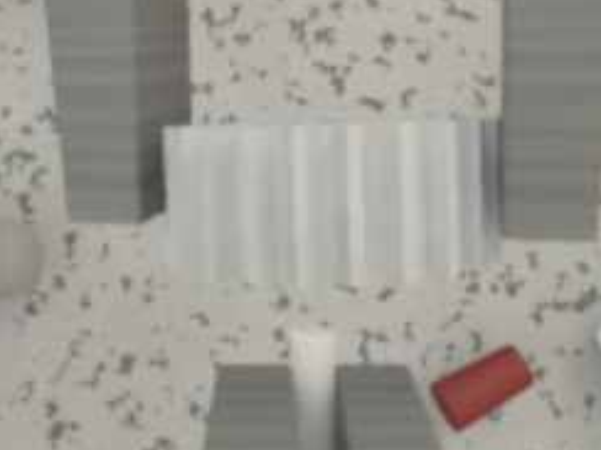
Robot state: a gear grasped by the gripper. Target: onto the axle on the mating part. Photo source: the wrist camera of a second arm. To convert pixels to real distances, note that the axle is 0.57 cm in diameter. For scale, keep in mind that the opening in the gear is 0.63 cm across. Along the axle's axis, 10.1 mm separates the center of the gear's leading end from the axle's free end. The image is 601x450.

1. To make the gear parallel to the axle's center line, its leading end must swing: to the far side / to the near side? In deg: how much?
Far side, 1°
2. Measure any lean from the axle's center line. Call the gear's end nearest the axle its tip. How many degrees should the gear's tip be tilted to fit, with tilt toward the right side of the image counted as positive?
-2°
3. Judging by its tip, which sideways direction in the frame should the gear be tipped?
Left
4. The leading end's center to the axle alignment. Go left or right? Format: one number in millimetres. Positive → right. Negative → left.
-2
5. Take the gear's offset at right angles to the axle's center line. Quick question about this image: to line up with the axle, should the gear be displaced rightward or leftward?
It should be displaced leftward.
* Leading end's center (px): [333, 255]
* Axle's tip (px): [313, 330]
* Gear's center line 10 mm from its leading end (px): [330, 175]
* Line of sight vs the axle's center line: 75°
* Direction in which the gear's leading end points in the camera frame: [0.03, 1.00, 0.02]
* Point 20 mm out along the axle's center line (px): [313, 175]
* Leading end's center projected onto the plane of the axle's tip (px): [332, 335]
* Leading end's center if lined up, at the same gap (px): [313, 252]
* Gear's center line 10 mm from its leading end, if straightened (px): [333, 175]
